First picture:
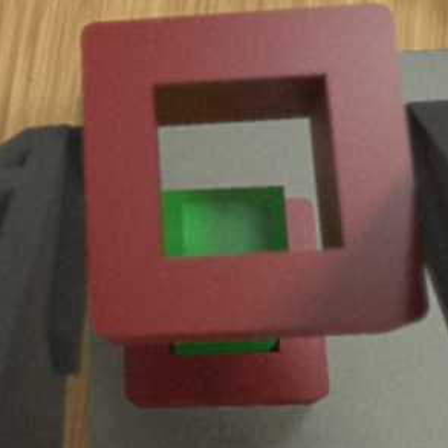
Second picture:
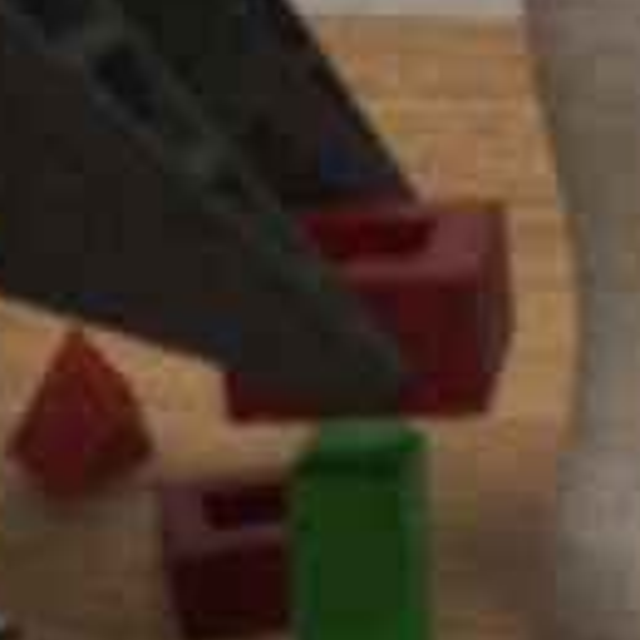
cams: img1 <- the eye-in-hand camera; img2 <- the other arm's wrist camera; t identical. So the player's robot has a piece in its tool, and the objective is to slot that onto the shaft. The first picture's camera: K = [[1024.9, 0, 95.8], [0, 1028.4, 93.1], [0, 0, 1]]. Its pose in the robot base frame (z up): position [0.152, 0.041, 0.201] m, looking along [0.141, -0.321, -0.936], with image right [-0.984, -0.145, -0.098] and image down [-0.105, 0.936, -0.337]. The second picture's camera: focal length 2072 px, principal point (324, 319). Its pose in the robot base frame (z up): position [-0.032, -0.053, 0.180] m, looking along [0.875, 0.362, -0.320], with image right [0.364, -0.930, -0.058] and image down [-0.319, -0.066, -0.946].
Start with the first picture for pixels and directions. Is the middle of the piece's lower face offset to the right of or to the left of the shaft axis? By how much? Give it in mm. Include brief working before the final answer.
Bottom at (238, 197), shaft at (226, 244)
Gap along the axis ≈ 7.1 mm
Pushed straight on, it lands at (236, 214)
Its miss has a component of 11.0 px to the right
Scale that way ≈ 10.17 px/mm
Offset = 11.0 / 10.17 = 1.1 mm
So: Right, 1.1 mm
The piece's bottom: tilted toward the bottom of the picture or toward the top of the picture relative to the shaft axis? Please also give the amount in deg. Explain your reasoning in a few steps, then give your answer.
Bottom at (238, 197)
10 mm back along its center line: (243, 174)
If it were straight, that would be at (242, 168)
The difference has a component of 6.4 px toward the bottom of the picture
At about 11.59 px/mm, that's 6.4 / 11.59 = 0.6 mm
Its rear end leans asin(0.6 / 10) = 3° that way, so its bottom points toward the top of the picture
So: Up, 3°
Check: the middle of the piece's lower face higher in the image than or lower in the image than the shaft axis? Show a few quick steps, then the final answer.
Bottom at (238, 197), shaft at (226, 244)
Gap along the axis ≈ 7.1 mm
Pushed straight on, it lands at (236, 214)
Its miss has a component of 29.6 px toward the top of the picture
Scale that way ≈ 10.0 px/mm
Offset = 29.6 / 10.0 = 3.0 mm
So: Higher
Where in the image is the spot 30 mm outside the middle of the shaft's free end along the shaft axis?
(235, 159)
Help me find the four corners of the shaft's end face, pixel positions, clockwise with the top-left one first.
(181, 204), (266, 200), (273, 285), (185, 288)
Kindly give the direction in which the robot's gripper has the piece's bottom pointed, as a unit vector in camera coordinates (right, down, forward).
[0.09, 0.28, 0.95]
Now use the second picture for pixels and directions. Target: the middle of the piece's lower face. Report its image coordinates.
(377, 374)
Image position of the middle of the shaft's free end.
(354, 435)
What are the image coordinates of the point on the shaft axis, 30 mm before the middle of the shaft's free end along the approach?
(338, 150)
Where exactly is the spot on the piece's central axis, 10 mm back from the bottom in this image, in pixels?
(366, 280)
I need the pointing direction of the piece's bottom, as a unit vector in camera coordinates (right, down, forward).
[0.11, 0.94, 0.31]
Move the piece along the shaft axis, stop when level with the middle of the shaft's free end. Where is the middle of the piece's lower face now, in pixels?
(380, 440)
